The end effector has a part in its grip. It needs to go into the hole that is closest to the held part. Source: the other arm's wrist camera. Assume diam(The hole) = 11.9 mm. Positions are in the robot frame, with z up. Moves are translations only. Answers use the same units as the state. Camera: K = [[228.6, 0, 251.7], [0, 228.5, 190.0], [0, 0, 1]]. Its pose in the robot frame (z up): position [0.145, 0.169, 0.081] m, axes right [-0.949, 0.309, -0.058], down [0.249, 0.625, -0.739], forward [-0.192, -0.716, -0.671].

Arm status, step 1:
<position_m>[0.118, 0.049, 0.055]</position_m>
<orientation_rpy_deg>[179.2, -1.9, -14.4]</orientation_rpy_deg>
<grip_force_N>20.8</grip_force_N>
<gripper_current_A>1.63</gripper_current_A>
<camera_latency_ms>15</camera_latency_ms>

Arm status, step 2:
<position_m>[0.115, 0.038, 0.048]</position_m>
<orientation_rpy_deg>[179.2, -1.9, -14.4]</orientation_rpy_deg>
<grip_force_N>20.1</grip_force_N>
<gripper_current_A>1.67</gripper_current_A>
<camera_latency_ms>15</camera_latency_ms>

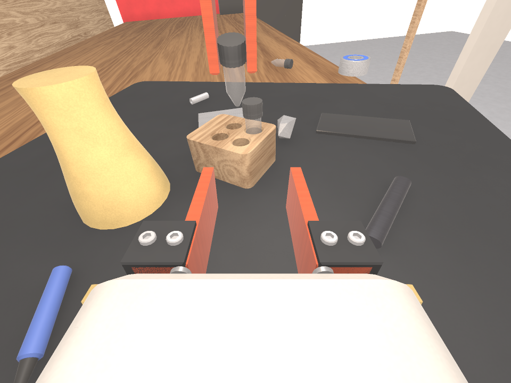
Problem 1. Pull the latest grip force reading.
20.1 N
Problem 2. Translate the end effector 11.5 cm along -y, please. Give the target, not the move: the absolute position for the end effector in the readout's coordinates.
[0.115, -0.077, 0.048]
